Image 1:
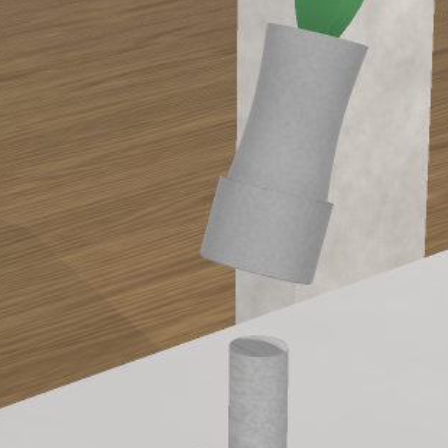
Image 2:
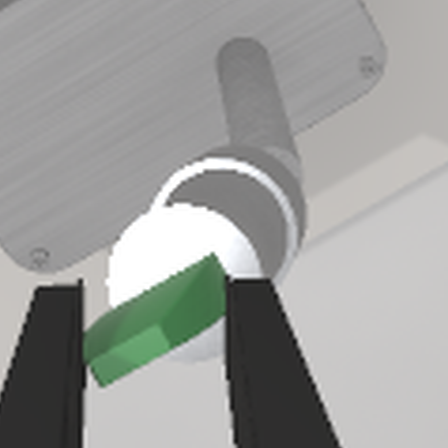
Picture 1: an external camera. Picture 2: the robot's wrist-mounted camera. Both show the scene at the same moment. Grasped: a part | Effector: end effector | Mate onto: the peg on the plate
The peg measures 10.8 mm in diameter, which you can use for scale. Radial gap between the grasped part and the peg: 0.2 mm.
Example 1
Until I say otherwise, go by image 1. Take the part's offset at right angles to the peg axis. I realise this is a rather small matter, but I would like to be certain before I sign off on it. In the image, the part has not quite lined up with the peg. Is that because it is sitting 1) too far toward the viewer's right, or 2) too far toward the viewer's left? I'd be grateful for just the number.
2
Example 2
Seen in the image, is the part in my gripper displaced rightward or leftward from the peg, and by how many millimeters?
Leftward, 1 mm
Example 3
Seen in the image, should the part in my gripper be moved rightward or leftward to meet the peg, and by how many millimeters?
Rightward, 1 mm
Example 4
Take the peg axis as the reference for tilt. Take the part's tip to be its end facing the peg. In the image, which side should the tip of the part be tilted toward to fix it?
Right
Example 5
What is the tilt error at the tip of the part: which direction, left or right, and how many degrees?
Left, 14°
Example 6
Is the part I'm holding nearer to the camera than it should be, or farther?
It's farther than it should be.
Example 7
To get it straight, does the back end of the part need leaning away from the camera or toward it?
Toward the camera
